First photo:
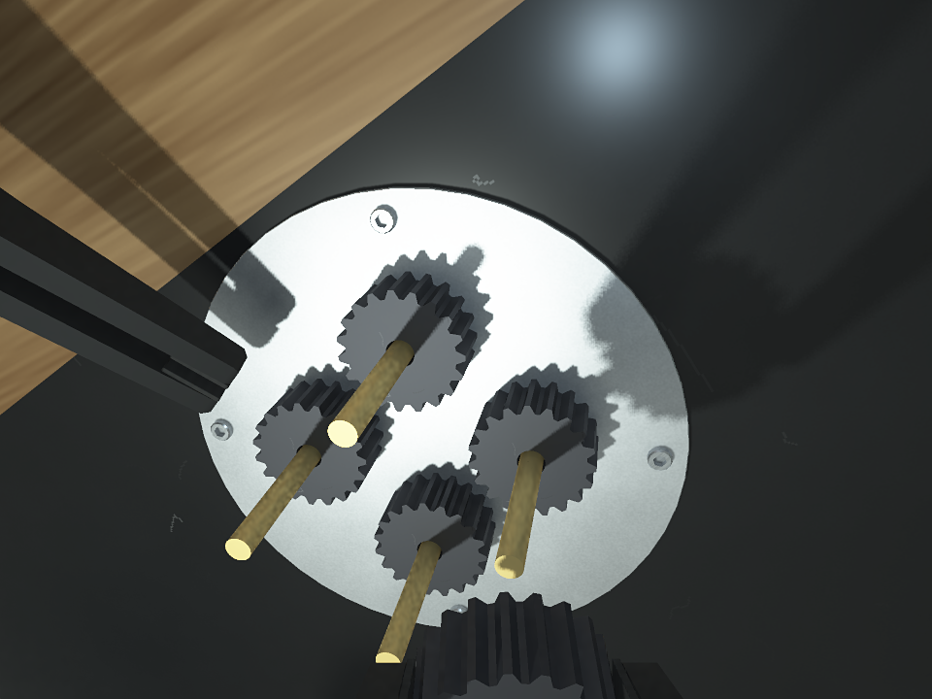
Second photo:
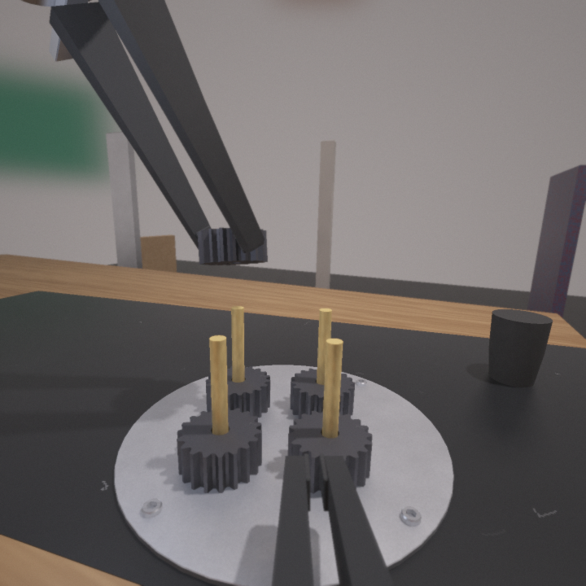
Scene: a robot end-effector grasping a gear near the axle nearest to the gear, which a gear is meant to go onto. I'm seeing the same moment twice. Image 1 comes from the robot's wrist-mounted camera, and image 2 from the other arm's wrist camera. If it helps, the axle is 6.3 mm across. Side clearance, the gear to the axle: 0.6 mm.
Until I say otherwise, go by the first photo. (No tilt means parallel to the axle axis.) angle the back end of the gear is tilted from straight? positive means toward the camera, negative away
-3°
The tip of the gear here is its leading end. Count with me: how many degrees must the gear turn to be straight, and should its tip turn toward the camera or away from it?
3 degrees, away from the camera.
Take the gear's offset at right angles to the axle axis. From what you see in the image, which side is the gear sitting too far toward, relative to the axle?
The right
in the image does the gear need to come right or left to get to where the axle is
left
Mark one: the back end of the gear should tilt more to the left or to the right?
left
